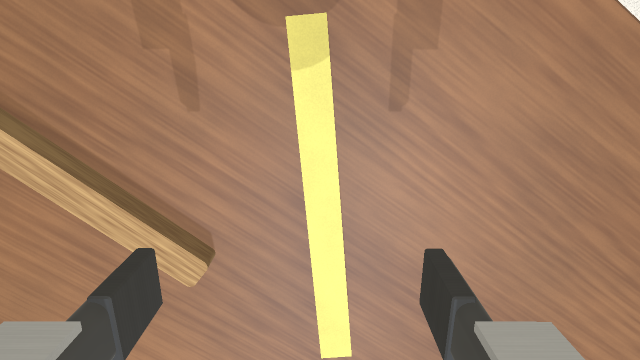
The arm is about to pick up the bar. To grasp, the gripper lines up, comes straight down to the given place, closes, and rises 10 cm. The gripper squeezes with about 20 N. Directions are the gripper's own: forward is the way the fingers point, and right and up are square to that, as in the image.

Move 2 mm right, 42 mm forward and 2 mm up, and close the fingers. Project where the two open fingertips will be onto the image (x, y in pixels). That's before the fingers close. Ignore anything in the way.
(203, 221) and (402, 221)

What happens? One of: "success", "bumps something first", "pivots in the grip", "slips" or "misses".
misses

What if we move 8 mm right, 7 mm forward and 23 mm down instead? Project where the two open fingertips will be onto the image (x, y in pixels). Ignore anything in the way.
(197, 319) and (433, 319)

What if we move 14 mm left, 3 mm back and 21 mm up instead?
(103, 223) and (386, 223)
